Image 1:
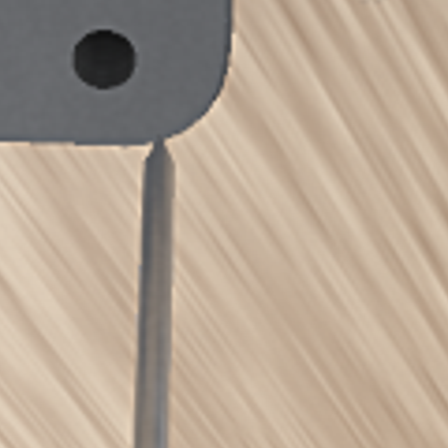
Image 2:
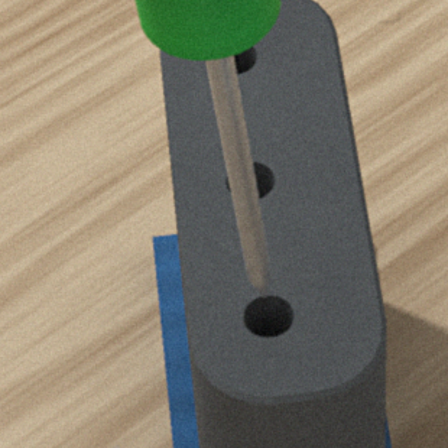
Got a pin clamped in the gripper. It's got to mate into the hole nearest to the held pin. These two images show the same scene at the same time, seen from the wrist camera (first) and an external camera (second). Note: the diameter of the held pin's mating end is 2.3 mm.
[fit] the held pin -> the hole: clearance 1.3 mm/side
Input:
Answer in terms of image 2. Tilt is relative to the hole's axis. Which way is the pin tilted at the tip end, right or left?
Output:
Right

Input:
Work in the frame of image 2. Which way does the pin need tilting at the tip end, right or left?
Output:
Left

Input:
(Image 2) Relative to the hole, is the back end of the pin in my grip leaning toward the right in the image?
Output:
No

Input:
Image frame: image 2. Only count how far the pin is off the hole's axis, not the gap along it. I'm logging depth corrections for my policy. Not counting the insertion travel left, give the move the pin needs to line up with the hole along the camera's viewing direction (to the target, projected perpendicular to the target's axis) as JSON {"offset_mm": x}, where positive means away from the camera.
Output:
{"offset_mm": 4.2}

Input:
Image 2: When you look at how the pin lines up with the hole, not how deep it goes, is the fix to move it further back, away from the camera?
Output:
Yes
